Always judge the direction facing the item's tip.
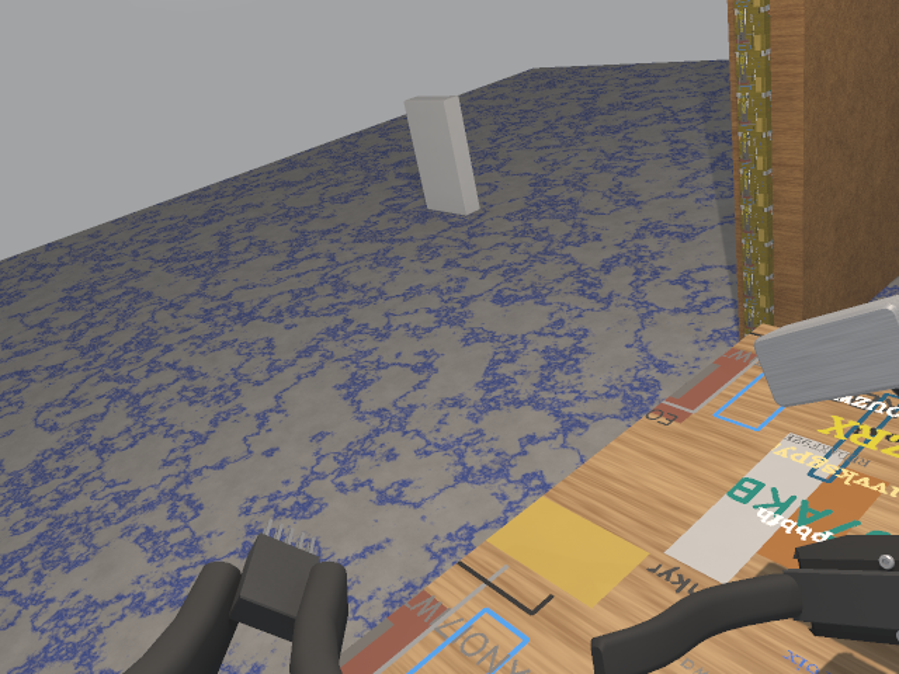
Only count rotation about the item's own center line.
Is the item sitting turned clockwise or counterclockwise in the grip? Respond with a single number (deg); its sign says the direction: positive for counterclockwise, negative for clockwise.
29
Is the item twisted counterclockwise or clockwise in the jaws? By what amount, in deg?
counterclockwise, 29°
